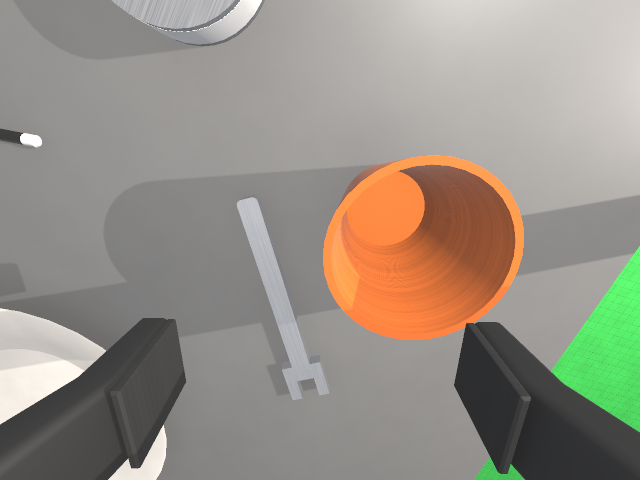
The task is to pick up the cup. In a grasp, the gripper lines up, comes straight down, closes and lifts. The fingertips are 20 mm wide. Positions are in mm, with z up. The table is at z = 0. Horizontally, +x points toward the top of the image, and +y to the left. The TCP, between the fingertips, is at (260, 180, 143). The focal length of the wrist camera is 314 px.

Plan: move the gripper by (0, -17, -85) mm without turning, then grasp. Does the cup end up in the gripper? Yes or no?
Yes
